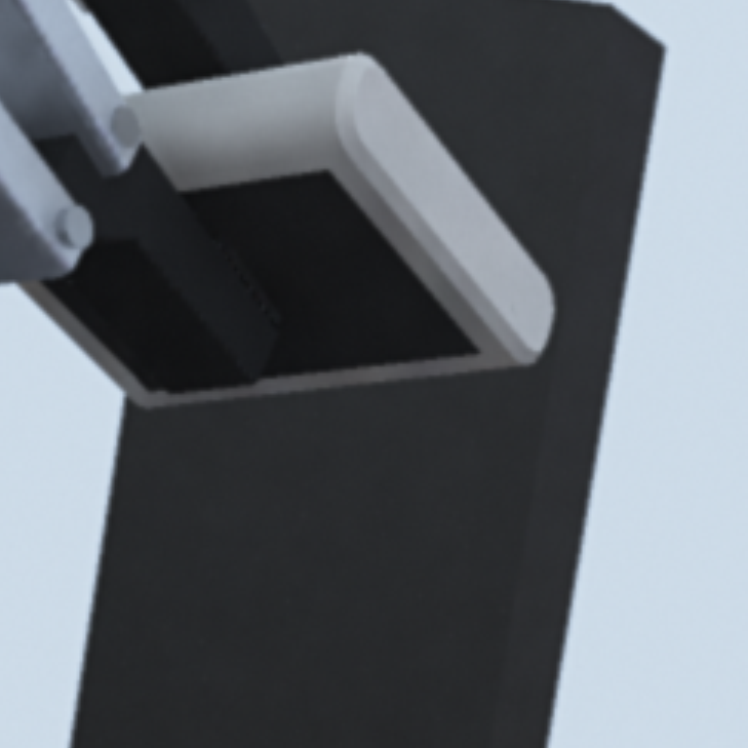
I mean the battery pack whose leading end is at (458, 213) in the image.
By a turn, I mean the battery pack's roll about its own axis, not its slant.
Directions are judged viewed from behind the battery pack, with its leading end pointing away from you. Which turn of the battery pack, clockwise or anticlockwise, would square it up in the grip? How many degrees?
Anticlockwise, 8°

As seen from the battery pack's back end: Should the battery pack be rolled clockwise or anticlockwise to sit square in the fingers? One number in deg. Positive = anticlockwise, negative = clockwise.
8

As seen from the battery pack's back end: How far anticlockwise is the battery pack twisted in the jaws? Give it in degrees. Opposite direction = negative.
-8
